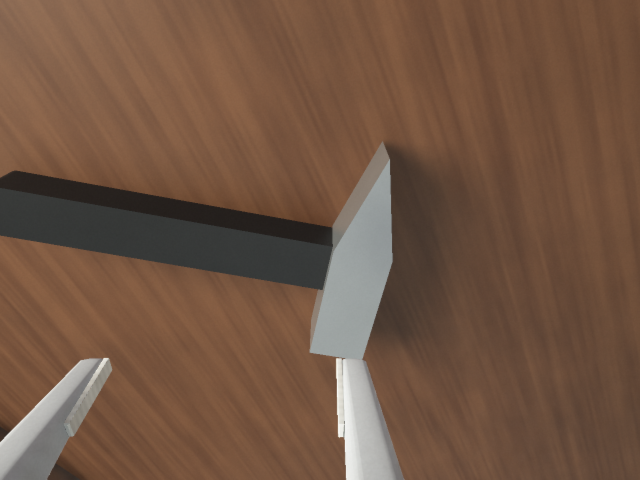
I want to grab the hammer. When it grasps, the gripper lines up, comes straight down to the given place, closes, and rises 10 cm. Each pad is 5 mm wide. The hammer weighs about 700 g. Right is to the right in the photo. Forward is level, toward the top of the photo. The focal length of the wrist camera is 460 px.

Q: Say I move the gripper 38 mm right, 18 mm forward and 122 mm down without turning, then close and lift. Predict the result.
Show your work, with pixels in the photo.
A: Open fingertips: (279, 168) and (408, 167)
Their height above the table: 6 mm
Way in: clear.
The fingers overlap it by 24 mm from their tips.
Width at the pads: 8 mm
Once gripped, the pads press on it about 15° from head-on.
Weight: about 700 g
Center of mass: (336, 269), 58 mm horizontally from the middle of where it's gripped
That's more twist than the pads can resist.
Answer: It swings in the fingers, since they grip too far from its center of mass.
